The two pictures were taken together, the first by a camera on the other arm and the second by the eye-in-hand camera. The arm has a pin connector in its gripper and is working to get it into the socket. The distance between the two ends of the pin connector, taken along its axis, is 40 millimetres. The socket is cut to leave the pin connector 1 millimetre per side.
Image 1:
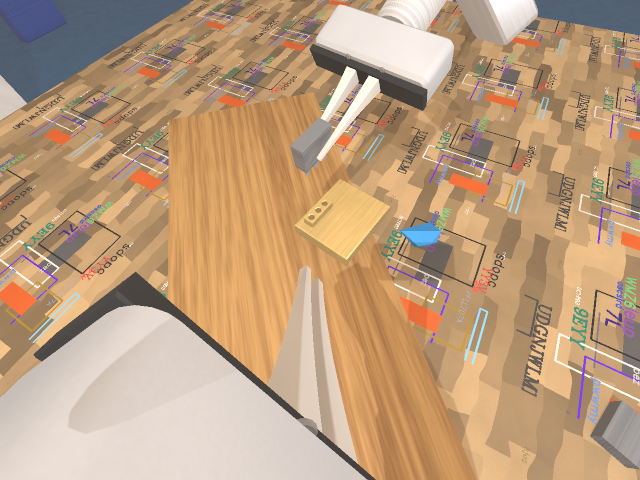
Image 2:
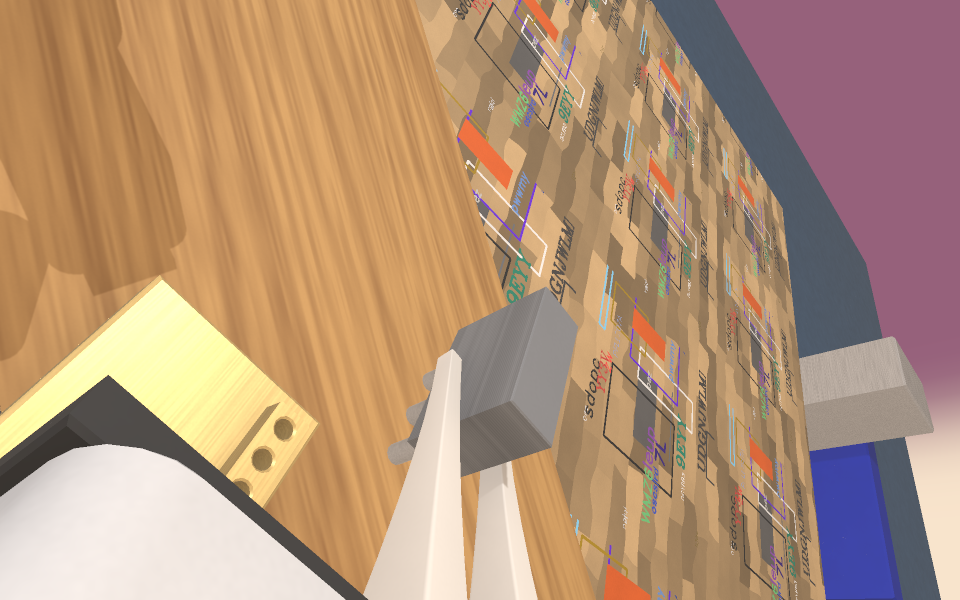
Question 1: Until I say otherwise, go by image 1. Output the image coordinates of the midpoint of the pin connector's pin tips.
[315, 165]
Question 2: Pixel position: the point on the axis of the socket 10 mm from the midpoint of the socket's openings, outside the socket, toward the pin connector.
[317, 204]
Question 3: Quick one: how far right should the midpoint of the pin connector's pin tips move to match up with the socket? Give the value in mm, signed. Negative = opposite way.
-0.1
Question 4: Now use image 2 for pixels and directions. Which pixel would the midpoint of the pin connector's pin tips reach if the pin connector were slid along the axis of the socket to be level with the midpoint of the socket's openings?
[263, 459]
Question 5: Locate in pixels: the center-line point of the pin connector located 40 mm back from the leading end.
[548, 359]
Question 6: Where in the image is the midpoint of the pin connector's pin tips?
[413, 416]
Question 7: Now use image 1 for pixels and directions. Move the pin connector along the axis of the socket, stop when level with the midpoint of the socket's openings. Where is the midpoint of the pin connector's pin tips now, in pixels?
[318, 209]
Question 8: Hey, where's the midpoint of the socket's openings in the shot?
[318, 209]
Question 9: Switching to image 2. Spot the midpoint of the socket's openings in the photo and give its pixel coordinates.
[263, 459]
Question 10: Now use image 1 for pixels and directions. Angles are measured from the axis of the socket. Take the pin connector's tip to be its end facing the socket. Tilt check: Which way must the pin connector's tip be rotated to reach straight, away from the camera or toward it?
The tip must be rotated 6° toward the camera.
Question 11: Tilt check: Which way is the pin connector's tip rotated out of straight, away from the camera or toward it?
The tip is rotated 6° away from the camera.
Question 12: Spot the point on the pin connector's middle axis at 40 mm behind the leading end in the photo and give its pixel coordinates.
[310, 134]
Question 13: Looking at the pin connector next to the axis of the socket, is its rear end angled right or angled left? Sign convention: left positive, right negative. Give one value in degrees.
4
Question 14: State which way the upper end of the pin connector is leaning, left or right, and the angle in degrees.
Left, 4 degrees
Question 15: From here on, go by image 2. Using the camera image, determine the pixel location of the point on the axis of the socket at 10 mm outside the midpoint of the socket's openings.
[281, 454]
